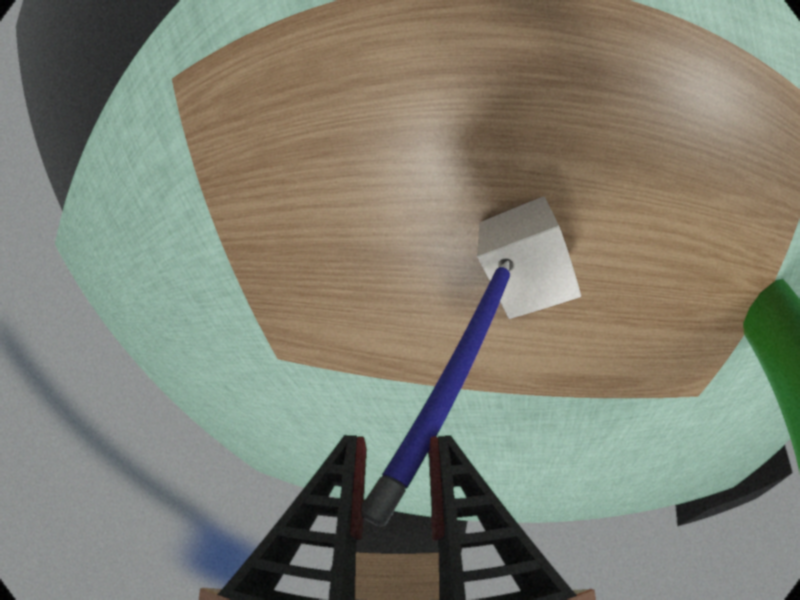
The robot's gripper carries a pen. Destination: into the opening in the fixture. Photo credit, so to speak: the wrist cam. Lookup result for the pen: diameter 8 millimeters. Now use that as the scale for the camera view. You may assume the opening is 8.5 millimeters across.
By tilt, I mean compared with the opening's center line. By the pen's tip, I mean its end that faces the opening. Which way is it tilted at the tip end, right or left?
right
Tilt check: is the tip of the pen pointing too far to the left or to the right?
right
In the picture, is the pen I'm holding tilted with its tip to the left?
No
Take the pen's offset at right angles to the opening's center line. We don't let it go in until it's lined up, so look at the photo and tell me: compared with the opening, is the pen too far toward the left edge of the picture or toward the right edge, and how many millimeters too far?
Toward the right edge, 1.3 mm
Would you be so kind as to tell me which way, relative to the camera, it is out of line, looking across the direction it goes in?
Toward the camera
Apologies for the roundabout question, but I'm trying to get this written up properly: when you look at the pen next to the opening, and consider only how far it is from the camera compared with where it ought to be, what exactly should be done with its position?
Move it farther from the camera
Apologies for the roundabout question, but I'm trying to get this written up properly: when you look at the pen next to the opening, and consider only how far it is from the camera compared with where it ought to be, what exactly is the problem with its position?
It's too close to the camera
